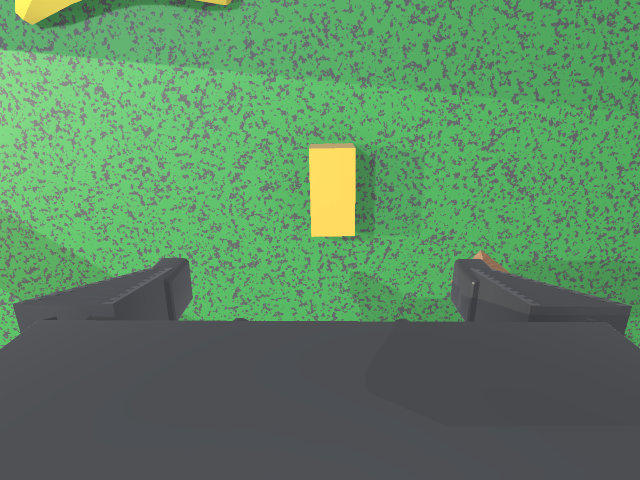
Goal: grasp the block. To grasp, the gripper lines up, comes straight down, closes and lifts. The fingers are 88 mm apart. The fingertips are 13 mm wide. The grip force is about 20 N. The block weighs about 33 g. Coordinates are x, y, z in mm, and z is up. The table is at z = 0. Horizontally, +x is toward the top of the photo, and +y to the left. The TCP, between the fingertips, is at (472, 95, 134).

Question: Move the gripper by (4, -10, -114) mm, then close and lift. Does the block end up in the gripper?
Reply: Yes.

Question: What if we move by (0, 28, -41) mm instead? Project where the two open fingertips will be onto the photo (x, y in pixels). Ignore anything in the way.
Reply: (154, 240) and (357, 241)

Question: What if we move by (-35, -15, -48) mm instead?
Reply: (260, 303) and (444, 304)
